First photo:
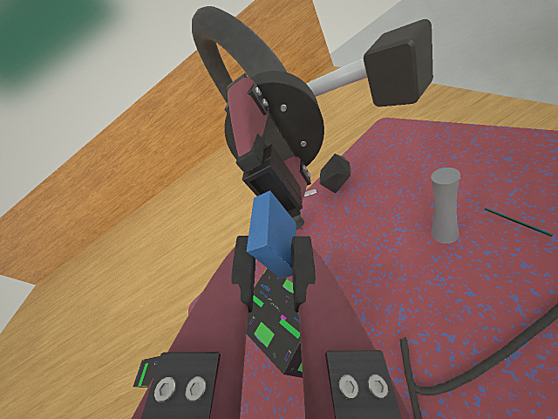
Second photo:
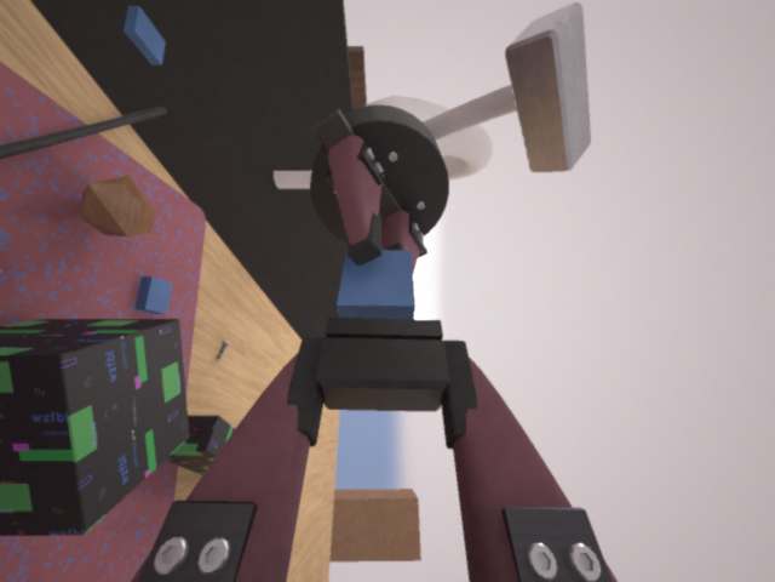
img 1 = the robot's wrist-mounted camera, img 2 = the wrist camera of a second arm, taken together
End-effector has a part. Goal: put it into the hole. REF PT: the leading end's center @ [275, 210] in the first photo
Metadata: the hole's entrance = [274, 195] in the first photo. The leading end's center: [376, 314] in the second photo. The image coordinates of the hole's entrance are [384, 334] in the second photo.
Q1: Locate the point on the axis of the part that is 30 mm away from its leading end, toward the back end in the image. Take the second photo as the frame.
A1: [379, 263]
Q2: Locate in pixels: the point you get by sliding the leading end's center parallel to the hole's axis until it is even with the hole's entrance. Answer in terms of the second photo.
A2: [375, 335]
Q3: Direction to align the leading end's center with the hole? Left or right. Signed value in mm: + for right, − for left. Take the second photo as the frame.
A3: +3.1
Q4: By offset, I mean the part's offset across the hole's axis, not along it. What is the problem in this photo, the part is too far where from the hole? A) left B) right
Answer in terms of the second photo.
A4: A
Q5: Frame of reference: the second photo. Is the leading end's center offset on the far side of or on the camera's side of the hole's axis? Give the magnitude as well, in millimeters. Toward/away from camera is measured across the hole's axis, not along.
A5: Far side, 0.6 mm
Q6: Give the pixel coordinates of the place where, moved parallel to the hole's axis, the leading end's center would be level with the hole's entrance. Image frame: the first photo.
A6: [276, 199]
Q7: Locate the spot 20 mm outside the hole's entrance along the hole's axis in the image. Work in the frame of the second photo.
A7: [385, 294]
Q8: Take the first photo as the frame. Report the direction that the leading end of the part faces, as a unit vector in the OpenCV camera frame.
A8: [0.01, -0.72, 0.70]
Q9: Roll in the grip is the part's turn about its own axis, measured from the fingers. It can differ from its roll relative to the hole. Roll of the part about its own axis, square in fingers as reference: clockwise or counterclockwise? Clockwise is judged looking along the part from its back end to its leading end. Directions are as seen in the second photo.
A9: Counterclockwise
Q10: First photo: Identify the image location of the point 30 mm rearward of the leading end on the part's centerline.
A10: [274, 256]
